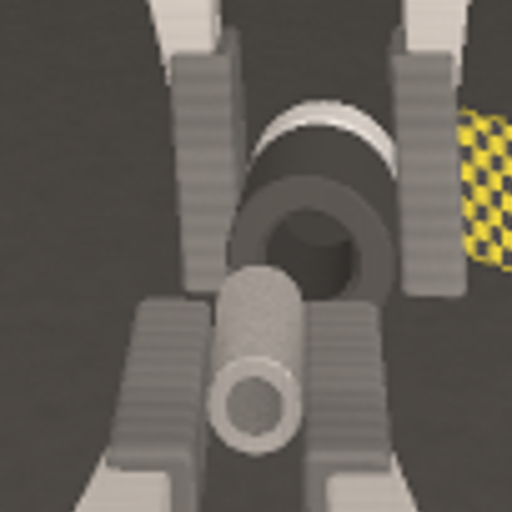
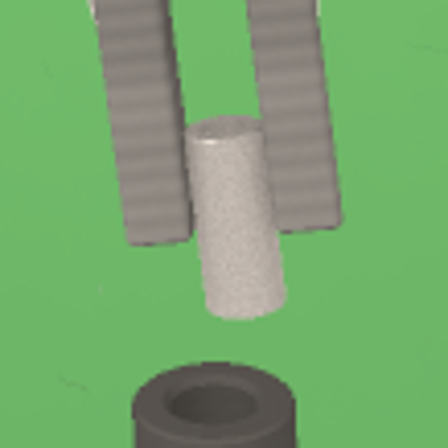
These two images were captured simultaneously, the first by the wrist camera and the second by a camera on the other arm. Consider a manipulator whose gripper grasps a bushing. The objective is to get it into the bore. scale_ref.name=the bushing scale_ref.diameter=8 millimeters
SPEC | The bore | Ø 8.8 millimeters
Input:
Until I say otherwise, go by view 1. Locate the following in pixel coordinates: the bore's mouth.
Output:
(309, 261)
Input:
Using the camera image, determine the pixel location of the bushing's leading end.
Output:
(260, 308)
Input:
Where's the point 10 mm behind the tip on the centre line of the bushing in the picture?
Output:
(257, 359)
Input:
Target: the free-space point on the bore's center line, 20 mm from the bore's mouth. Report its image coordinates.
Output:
(289, 358)
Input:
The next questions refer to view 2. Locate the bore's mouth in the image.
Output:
(213, 398)
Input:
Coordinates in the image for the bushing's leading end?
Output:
(246, 301)
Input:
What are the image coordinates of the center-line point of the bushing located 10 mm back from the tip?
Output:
(233, 205)
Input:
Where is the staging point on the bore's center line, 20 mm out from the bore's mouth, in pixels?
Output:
(205, 207)
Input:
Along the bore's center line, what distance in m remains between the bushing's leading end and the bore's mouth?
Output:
0.0102 m
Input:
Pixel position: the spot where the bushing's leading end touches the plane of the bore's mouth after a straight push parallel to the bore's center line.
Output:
(249, 397)
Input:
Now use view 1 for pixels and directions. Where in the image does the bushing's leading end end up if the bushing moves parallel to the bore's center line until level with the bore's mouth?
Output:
(272, 262)
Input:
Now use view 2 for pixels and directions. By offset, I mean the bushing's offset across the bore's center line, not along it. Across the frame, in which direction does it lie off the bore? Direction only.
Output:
right
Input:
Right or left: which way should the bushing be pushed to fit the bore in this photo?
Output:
It should be pushed to the left.
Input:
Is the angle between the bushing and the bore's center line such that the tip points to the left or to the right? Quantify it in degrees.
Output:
5° right
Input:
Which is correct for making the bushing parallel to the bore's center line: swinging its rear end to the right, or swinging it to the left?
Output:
Right
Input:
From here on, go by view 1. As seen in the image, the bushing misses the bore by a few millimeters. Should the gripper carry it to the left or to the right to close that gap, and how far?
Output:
To the right, 3.5 mm
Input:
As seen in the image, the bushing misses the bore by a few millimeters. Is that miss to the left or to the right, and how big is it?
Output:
To the left, 3.5 mm
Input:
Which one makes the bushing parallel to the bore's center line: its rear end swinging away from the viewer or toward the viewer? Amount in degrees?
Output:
2° away
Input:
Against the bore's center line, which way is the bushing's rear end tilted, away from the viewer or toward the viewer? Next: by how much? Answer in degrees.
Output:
2° toward
